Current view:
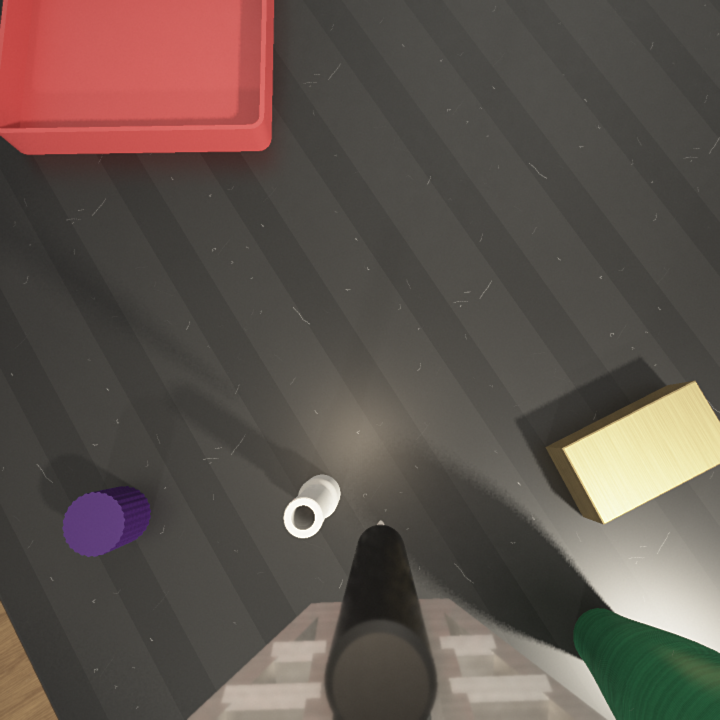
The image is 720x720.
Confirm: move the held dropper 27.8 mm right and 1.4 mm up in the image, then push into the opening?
Not yet. That move goes the wrong way. Shift the held dropper 27.8 mm left and 1.4 mm up in the image. Then guide it straight in.
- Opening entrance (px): (303, 517)
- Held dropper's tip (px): (380, 522)
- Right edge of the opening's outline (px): (315, 517)
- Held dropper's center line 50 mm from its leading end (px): (380, 550)
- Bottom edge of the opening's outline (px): (302, 530)
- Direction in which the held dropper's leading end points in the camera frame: [0.04, 0.18, 0.98]

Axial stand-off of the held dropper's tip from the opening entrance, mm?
Can't tell exactly when looking along the axis: about 0 to 18 mm. A side view would help.
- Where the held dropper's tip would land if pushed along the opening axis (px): (380, 521)
